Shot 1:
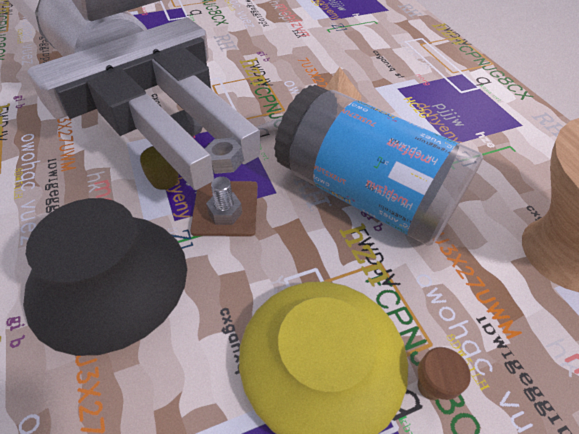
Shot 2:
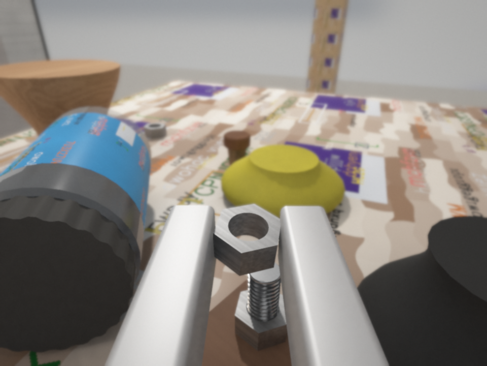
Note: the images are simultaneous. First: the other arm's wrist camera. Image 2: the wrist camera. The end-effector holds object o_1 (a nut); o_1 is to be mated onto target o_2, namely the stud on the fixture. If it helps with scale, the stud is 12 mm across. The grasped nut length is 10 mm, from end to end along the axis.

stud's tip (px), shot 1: (220, 183)
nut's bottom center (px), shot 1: (225, 162)
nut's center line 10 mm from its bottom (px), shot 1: (222, 148)
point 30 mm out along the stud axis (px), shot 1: (215, 144)
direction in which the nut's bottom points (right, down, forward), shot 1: [0.10, 0.67, 0.74]
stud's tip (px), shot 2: (265, 270)
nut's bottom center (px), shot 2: (246, 249)
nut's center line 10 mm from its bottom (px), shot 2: (248, 226)
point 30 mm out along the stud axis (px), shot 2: (269, 196)
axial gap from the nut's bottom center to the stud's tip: 11 mm
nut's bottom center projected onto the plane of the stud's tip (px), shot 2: (245, 274)
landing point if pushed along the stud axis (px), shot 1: (227, 175)
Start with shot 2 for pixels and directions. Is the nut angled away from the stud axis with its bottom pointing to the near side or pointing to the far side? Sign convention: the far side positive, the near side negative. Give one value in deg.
7
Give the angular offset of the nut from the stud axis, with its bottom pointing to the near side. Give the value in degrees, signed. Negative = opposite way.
-7
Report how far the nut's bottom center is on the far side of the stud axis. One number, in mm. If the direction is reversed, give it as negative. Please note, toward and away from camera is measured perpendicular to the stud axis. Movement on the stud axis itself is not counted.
-3
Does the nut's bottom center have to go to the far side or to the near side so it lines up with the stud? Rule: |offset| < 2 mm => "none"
far side
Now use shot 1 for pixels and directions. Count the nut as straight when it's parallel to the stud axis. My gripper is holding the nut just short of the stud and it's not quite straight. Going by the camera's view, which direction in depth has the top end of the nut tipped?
Away from the camera
